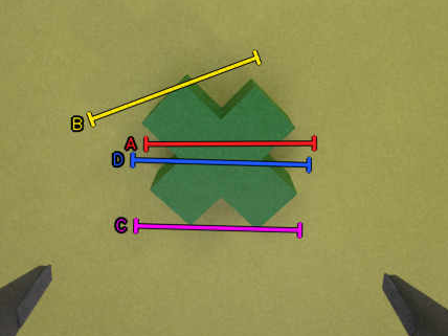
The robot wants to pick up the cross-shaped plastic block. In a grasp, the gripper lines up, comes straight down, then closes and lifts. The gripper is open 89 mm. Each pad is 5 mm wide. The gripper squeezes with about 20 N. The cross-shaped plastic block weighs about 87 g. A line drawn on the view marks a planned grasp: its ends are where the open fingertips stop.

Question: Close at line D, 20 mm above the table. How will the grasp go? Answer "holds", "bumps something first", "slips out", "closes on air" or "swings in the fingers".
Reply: holds
